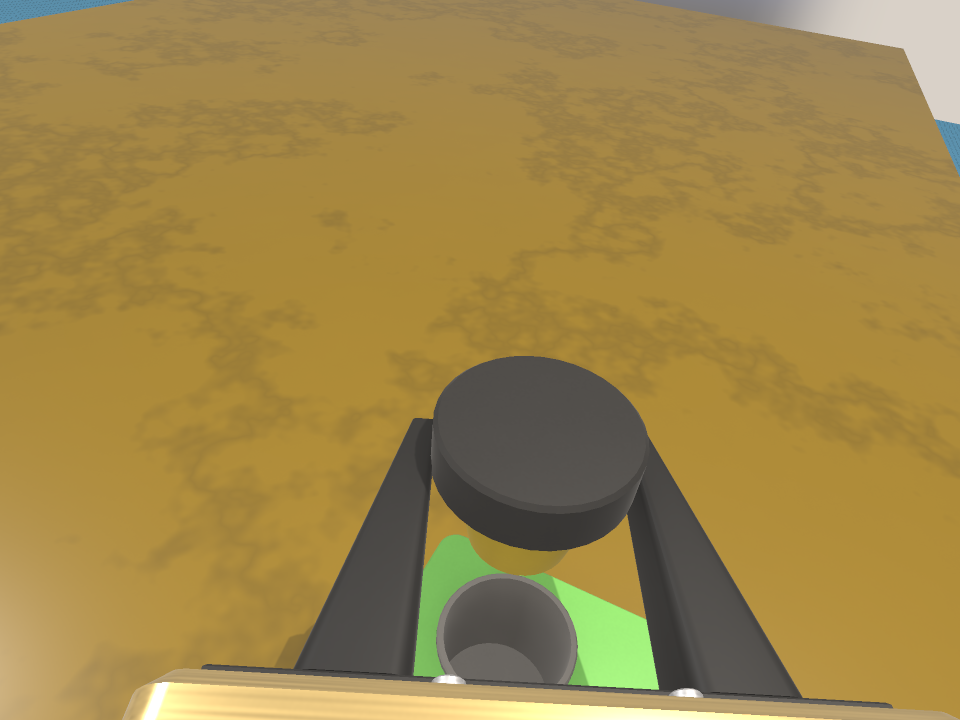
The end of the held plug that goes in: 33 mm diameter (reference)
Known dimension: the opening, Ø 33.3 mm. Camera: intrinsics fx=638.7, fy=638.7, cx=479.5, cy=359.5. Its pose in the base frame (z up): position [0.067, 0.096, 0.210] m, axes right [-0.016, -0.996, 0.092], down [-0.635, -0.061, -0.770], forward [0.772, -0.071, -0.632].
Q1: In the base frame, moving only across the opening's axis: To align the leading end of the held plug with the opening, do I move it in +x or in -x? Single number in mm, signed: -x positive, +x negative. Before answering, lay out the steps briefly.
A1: Move right ≈ 3.3 mm, along [-0.25, -0.97, 0.00]
Move away from the camera ≈ -13.4 mm, along [0.97, -0.25, 0.00]
x: 3.3 × -0.25 + -13.4 × 0.97 = -13.8 mm
Answer: 13.8
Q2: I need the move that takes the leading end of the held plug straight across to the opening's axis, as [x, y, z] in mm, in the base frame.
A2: [-13.8, 0.2, 0.0]
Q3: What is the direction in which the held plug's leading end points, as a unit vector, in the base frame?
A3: [0.00, 0.00, -1.00]
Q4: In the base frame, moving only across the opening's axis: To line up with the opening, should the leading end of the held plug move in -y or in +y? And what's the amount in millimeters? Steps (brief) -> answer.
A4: Move right ≈ 3.3 mm, along [-0.25, -0.97, 0.00]
Move away from the camera ≈ -13.4 mm, along [0.97, -0.25, 0.00]
y: 3.3 × -0.97 + -13.4 × -0.25 = 0.1 mm
Answer: 0.1 mm +y
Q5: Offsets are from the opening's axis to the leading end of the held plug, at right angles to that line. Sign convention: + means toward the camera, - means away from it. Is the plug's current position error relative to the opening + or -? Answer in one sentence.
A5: The error is -.
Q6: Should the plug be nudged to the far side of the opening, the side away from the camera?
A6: No
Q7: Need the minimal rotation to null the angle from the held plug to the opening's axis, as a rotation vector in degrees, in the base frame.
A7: [0, 0, 0]
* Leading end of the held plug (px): (518, 529)
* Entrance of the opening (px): (507, 635)
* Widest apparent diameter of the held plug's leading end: 104 px
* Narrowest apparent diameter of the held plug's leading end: 85 px
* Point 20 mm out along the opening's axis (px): (517, 594)
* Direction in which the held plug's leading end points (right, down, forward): [-0.09, 0.77, 0.63]
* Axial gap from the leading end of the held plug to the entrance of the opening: 26.7 mm
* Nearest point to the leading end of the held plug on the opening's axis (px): (521, 578)
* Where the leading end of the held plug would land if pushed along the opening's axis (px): (505, 587)
